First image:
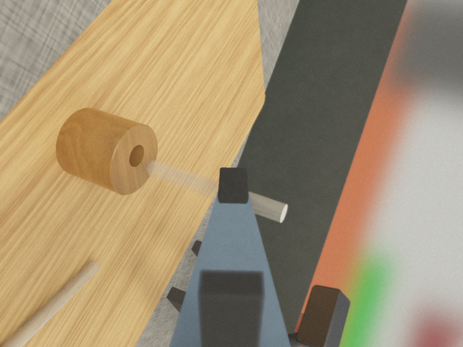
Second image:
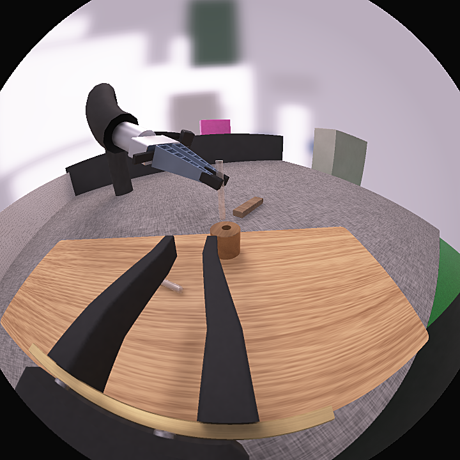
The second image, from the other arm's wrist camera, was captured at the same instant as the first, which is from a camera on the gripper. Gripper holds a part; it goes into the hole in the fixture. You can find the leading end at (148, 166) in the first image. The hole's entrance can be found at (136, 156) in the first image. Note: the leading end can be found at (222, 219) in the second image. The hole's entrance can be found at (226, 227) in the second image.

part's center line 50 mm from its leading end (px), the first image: (235, 196)
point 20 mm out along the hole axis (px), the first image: (168, 167)
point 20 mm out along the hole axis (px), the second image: (225, 213)
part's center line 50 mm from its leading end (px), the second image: (220, 180)
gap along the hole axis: 11 mm
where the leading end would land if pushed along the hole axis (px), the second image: (223, 226)
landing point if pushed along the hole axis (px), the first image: (131, 160)

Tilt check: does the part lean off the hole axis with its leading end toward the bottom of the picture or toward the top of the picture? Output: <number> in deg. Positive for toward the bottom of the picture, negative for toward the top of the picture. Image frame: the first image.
+0.5

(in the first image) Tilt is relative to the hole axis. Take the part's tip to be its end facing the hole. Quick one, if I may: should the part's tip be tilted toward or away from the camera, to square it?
Toward

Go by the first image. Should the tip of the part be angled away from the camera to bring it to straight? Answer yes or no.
no

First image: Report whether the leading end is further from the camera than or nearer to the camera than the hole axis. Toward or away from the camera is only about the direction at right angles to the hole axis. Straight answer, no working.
nearer

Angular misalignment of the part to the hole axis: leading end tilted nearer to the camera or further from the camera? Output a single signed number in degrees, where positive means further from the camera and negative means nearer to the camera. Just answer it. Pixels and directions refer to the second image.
-2.9

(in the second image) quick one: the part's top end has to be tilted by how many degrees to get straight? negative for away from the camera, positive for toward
+2.9°
